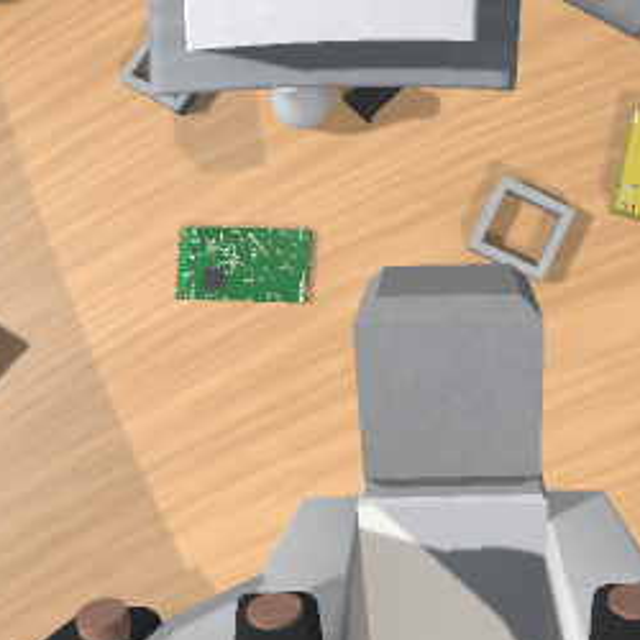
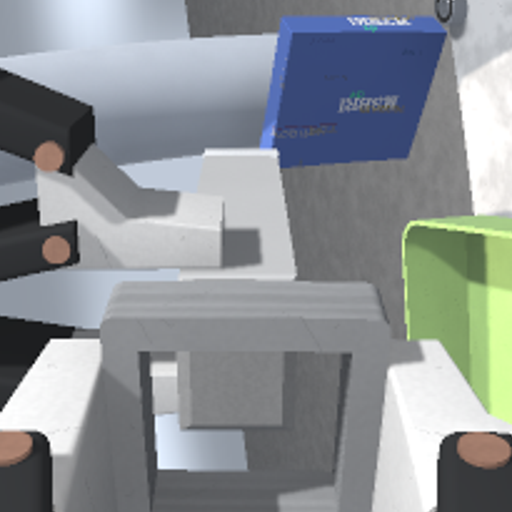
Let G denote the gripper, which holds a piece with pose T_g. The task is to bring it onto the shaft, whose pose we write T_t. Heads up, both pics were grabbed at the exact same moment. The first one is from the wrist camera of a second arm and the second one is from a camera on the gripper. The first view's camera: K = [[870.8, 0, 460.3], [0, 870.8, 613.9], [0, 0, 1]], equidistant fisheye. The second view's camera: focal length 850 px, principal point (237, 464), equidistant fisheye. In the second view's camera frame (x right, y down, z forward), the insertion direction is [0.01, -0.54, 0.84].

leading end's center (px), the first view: (346, 84)
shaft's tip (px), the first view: (447, 278)
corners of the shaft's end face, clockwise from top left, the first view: (384, 266), (510, 263), (520, 293), (375, 297)
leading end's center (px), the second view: (245, 395)
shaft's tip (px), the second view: (236, 385)
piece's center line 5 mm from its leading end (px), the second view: (245, 418)
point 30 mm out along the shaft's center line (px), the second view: (233, 509)
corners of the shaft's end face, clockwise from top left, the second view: (189, 343), (283, 343), (281, 425), (191, 425)
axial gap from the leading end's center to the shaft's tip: 19.7 mm
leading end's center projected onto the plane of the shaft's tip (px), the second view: (245, 327)
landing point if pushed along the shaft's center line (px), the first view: (357, 279)
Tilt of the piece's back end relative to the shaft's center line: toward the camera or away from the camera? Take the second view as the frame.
away
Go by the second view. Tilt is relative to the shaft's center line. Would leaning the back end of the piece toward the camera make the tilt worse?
No
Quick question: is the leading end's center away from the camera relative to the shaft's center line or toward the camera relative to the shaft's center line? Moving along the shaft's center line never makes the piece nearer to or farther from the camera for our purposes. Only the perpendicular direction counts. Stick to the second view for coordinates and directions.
toward
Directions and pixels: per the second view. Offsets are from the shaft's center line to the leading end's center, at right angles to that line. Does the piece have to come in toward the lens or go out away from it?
out
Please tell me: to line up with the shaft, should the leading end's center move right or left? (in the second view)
left
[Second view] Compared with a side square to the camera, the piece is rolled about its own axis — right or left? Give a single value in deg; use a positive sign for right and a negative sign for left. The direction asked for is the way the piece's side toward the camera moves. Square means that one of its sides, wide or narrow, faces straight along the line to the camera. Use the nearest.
-0.8
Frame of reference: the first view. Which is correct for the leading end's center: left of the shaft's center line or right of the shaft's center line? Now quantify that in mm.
left, 8.9 mm
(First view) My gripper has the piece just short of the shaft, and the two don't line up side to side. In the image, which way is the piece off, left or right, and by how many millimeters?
Left, 8.9 mm
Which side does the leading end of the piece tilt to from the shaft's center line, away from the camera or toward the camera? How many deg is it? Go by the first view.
away, 0.7 degrees
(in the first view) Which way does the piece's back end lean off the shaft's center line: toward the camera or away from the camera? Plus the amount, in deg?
toward, 0.7 degrees
